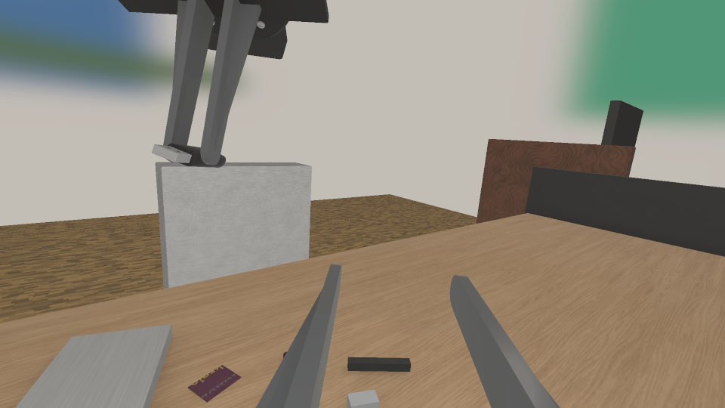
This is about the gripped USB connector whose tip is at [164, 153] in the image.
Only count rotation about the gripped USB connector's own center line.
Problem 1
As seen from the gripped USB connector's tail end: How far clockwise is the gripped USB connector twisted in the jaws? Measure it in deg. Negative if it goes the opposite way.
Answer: -18
